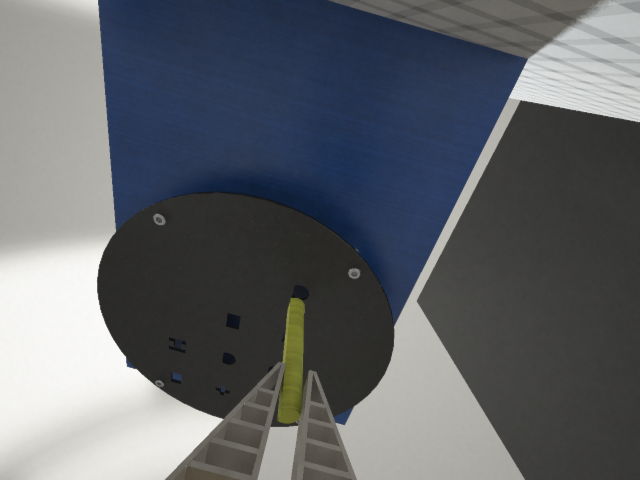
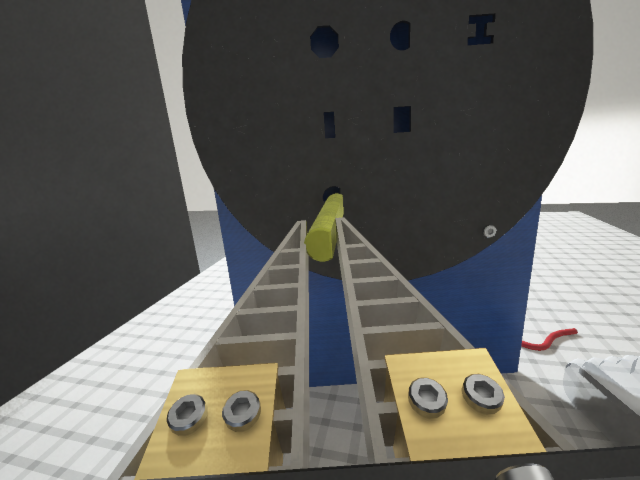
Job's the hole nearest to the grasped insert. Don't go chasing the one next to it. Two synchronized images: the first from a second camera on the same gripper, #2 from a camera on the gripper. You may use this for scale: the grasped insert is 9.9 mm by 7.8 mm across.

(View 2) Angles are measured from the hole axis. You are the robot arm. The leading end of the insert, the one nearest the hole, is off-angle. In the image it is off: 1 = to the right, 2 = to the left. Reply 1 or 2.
1
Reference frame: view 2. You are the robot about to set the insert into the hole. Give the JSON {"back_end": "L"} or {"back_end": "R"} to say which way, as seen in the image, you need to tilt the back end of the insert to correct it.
{"back_end": "R"}
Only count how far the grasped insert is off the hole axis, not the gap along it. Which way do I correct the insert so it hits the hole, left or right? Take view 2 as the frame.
left
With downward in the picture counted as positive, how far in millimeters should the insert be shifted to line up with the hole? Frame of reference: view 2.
-1.3 mm
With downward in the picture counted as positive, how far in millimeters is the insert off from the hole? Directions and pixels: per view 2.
+1.3 mm
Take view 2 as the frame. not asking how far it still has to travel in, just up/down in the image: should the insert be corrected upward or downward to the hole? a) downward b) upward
b
